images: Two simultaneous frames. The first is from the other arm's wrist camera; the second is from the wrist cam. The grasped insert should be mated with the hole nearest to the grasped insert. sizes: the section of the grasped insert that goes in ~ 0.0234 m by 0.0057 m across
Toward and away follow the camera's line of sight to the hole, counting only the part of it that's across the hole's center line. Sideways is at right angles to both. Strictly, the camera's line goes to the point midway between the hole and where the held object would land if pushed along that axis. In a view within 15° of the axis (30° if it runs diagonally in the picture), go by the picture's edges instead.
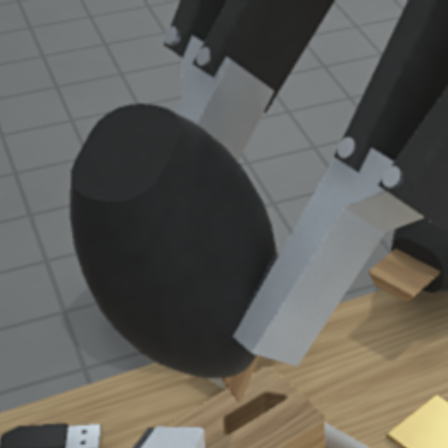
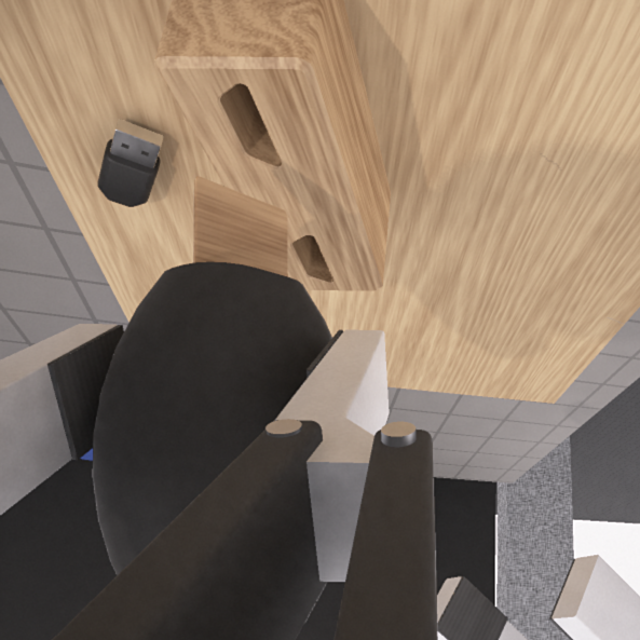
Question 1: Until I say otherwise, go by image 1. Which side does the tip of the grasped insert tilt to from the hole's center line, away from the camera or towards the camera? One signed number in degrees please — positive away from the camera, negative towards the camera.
11
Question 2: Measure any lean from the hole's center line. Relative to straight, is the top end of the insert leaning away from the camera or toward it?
It leans 11 degrees toward the camera.
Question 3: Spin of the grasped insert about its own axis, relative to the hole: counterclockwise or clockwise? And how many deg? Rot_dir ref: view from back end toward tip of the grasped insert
30° counterclockwise
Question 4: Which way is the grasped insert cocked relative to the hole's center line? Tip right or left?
Right
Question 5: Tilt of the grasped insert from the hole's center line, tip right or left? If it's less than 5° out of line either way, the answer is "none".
Right
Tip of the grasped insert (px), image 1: (245, 370)
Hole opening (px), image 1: (250, 409)
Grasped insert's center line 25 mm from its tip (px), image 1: (220, 324)
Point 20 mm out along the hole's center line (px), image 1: (245, 367)
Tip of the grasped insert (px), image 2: (236, 197)
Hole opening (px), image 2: (249, 129)
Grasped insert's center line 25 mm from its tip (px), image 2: (236, 311)
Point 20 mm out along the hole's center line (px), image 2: (235, 202)
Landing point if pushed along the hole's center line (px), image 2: (249, 129)
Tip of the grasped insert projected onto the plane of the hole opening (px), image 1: (250, 409)
